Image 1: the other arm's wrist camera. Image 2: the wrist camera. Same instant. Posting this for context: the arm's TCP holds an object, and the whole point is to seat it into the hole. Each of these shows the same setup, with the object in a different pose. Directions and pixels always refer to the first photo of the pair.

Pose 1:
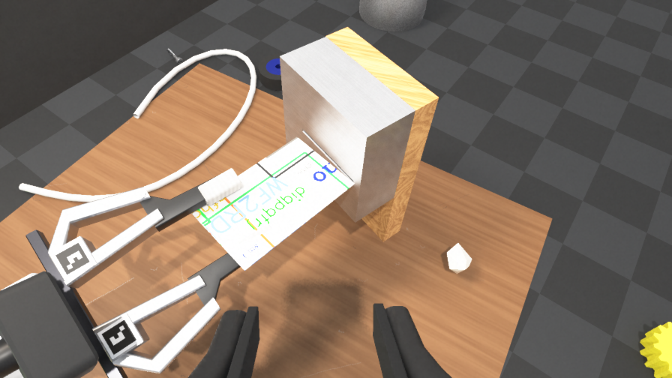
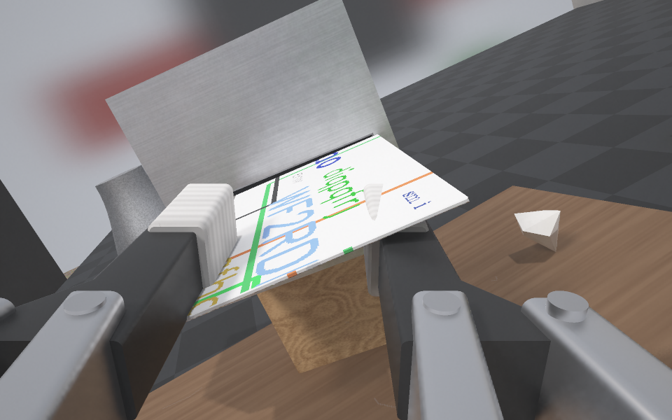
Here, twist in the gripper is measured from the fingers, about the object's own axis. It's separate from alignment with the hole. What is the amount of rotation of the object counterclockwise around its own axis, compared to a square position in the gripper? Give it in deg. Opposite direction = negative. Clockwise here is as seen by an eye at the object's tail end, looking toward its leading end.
22.6

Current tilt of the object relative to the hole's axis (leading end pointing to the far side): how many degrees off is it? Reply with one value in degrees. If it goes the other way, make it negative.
4.0

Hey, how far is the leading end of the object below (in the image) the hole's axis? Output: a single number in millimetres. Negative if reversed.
2.0

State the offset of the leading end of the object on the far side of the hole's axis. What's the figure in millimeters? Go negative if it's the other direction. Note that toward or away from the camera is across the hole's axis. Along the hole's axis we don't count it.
-1.5

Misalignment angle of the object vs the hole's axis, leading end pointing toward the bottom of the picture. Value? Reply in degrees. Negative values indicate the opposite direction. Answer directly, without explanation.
-6.1

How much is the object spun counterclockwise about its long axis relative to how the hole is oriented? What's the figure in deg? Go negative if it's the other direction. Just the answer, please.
-0.3

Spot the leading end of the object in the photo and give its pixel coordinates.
(324, 159)

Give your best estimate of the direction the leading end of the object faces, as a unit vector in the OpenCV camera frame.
[0.71, -0.55, 0.44]

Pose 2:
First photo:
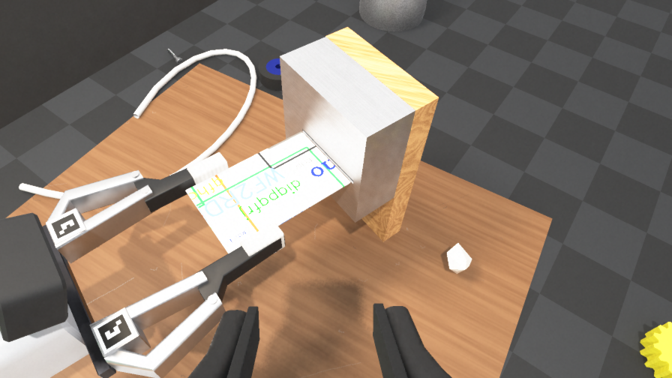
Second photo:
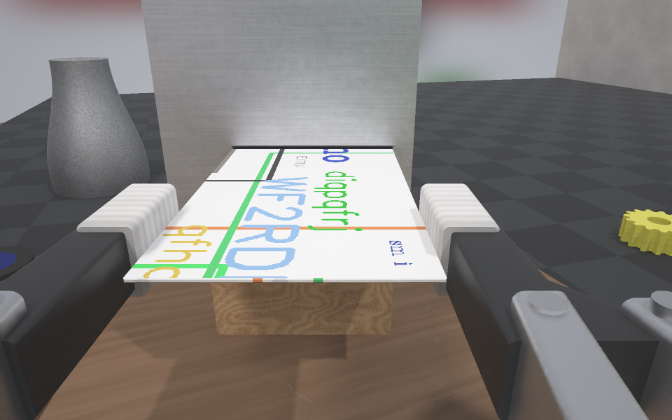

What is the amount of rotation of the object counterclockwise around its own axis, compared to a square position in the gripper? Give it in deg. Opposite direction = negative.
0.0

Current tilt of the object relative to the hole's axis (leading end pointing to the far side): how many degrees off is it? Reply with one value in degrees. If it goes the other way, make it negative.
0.0

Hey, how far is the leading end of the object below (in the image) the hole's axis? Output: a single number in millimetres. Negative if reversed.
0.0

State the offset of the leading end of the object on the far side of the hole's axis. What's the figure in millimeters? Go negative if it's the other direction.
0.0

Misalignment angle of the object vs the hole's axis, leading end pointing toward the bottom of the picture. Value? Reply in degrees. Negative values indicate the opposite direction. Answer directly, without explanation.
0.0

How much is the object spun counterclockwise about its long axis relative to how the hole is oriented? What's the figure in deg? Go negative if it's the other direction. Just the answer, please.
0.0

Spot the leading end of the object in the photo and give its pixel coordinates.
(325, 155)

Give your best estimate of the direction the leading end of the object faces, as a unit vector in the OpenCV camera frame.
[0.80, -0.47, 0.38]

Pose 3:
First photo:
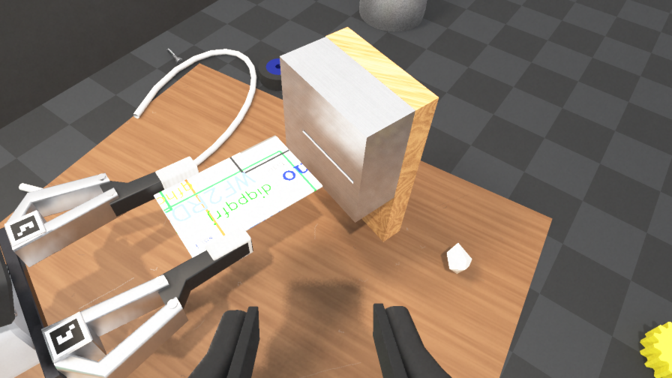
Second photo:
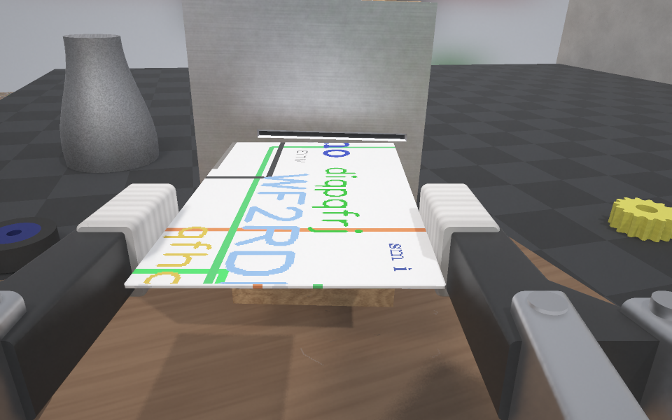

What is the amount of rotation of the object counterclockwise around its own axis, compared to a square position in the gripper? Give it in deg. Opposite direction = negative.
0.0

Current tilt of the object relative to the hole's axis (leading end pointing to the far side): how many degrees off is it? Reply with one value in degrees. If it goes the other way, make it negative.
0.1

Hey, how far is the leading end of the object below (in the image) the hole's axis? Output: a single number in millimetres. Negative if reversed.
-6.2

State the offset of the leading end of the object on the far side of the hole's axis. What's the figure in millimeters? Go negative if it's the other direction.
1.9

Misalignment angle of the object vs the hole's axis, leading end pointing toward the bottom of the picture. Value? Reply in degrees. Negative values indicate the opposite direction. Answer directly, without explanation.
0.2

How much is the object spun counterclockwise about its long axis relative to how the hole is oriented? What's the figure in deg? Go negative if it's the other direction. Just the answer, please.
1.6

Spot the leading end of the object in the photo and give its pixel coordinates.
(298, 159)

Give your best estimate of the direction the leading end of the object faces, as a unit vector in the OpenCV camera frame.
[0.80, -0.46, 0.38]

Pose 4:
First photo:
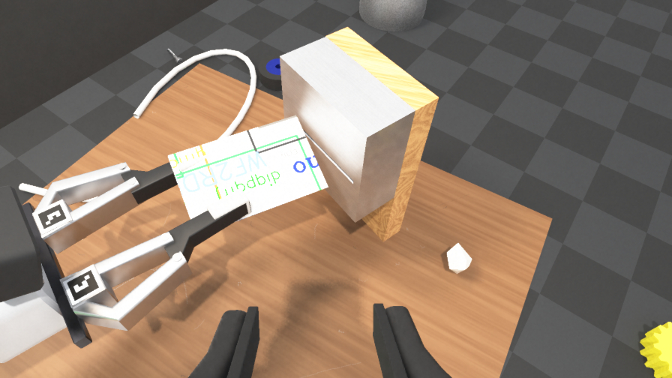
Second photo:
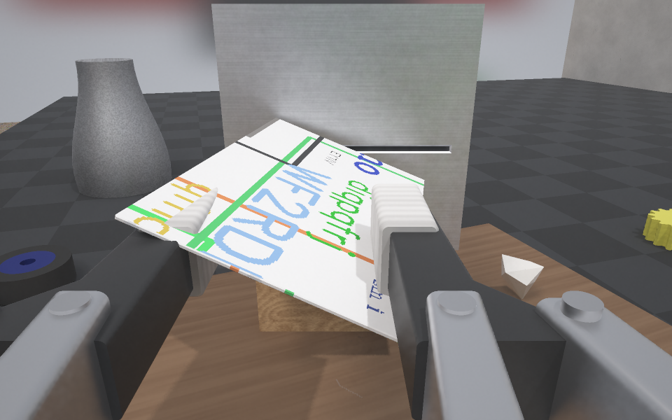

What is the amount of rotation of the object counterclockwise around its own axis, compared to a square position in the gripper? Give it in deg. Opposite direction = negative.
-20.4

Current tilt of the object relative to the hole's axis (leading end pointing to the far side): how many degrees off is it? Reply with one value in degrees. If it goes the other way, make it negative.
-7.0

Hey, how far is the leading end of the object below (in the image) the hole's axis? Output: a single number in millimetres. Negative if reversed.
-7.3

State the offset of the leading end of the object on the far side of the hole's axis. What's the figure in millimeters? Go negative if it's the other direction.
3.3

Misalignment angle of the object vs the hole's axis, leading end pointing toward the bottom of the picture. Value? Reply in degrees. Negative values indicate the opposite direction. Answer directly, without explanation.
9.0

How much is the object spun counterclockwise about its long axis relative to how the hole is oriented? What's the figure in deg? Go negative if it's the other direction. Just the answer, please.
-20.4

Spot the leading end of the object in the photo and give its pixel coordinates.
(311, 150)

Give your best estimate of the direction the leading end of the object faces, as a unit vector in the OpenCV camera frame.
[0.90, -0.33, 0.28]

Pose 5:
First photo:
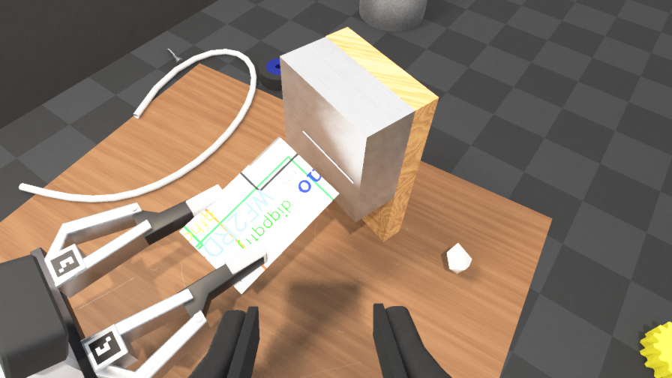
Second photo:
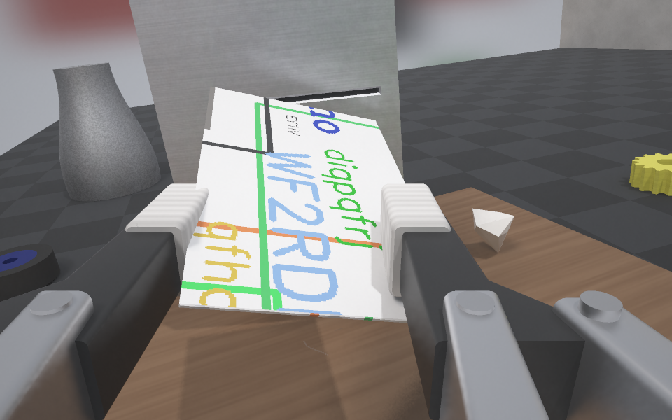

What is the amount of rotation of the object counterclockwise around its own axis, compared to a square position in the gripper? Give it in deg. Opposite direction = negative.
-16.7

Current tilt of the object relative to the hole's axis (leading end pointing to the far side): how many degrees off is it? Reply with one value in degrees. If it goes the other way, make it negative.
-10.0

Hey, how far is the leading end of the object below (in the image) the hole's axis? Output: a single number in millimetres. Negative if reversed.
0.0

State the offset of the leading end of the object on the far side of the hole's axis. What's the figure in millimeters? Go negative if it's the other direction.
0.0

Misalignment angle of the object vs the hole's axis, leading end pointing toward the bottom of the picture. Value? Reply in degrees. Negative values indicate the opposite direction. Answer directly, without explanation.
-15.6

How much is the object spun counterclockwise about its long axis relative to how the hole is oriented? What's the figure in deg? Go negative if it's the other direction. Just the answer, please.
-21.2

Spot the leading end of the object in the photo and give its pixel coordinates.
(308, 164)

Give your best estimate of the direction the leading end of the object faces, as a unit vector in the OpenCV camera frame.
[0.69, -0.70, 0.19]
